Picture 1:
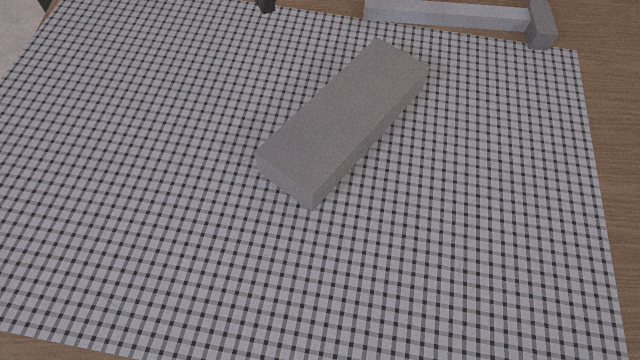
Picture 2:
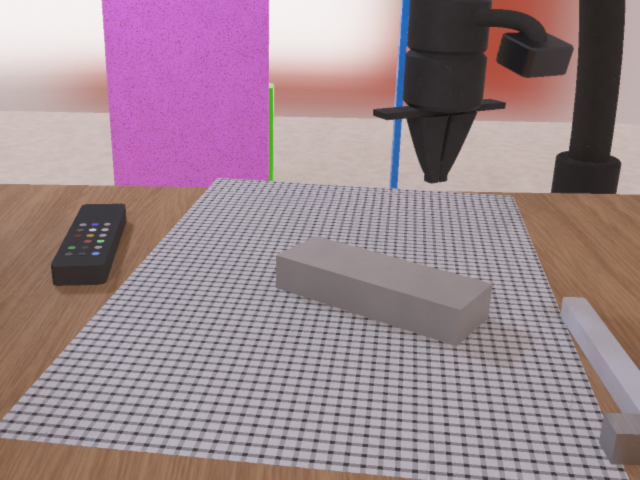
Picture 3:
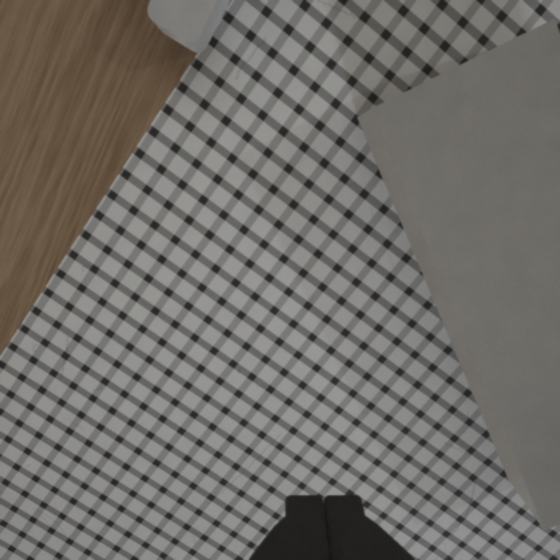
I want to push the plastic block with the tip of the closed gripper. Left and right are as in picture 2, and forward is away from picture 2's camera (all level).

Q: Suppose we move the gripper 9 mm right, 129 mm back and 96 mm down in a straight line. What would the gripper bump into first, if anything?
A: The plastic block
